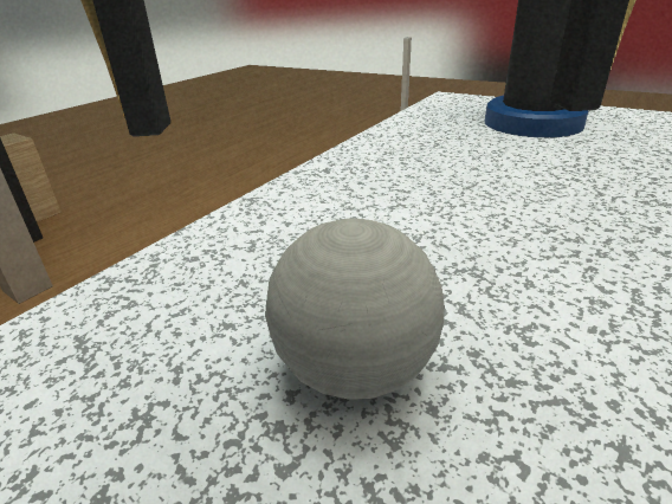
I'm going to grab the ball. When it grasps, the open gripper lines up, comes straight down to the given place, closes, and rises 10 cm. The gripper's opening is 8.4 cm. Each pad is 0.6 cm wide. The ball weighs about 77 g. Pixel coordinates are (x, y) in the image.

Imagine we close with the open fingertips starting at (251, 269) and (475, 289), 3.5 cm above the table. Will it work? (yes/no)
yes
